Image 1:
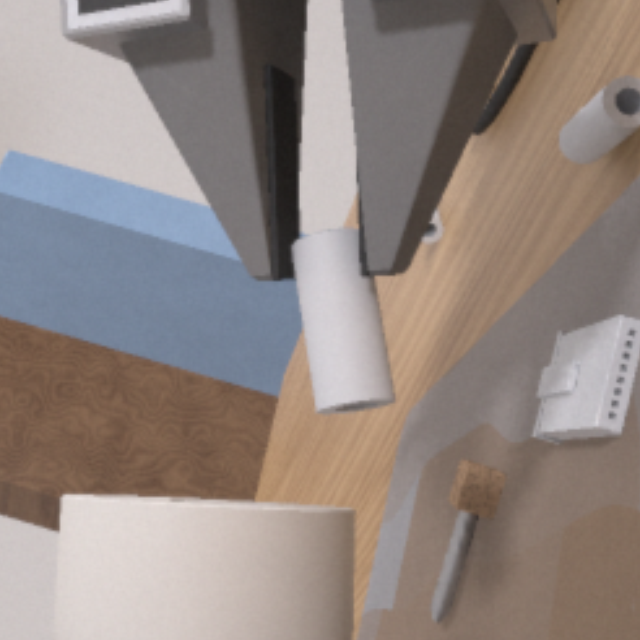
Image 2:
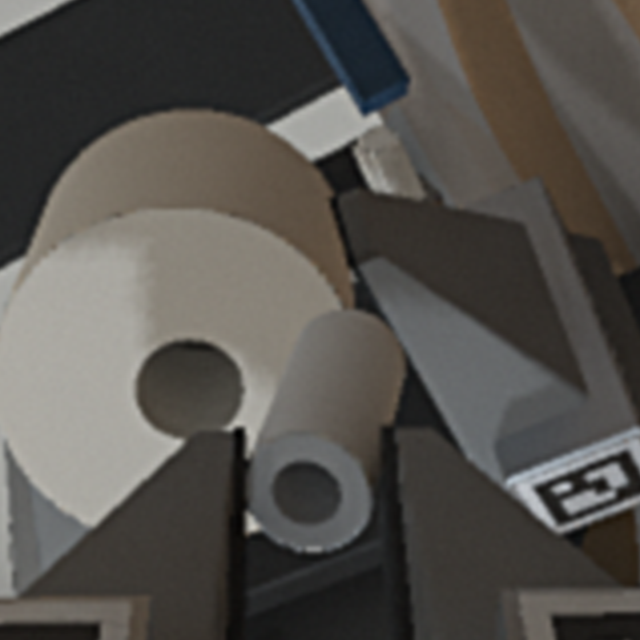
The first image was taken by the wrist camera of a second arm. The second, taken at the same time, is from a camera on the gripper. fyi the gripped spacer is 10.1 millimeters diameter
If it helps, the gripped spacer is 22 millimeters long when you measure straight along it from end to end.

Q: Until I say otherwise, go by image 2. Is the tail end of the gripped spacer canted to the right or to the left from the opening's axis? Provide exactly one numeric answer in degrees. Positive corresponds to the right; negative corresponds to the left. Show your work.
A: Tip at (348, 361)
20 mm back along its center line: (311, 477)
If it were straight, that would be at (360, 479)
The difference has a component of 48.4 px to the left
At about 13.01 px/mm, that's 48.4 / 13.01 = 3.7 mm
Its tail end leans asin(3.7 / 20) = 11° that way, so its tip points to the right
Final answer: -11

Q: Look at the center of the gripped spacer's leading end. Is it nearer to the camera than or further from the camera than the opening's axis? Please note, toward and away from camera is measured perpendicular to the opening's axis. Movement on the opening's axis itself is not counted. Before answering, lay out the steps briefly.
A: Image 2: tip at (348, 361), opening at (189, 390)
Image 1: tip at (356, 406), opening at (214, 502)
Let g be the gap along the axis, d the offset away from image 2's camera, and s the offset to the right in image 2
s ≈ 14.8 mm
In image 2 it looks -3.9 mm out along the axis: 0.46 g + 0.88 d - 0.09 s = -3.9
In image 1 it looks 12.7 mm out along the axis: 1.0 g - 0.02 d - 0.01 s = 12.7
Solving: g = 12.7 mm, d = -9.5 mm
Final answer: Nearer

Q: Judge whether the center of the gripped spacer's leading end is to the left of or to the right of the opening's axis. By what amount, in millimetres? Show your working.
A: Tip at (348, 361), opening at (189, 390)
Gap along the axis ≈ 12.7 mm
Pushed straight in, it lands at (343, 302)
Its miss has a component of 152.0 px to the right
Scale that way ≈ 10.25 px/mm
Offset = 152.0 / 10.25 = 14.8 mm
Final answer: 14.8 mm right
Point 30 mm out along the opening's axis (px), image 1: (224, 263)
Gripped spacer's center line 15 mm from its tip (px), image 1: (337, 293)
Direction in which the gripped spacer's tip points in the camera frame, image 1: [0.12, 0.97, -0.21]
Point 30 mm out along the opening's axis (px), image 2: (168, 568)
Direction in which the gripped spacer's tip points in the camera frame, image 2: [0.17, -0.22, 0.96]
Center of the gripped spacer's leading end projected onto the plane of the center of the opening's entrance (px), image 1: (353, 508)

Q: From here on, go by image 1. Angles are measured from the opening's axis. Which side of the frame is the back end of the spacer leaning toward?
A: Left

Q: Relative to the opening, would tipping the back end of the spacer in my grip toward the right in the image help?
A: Yes
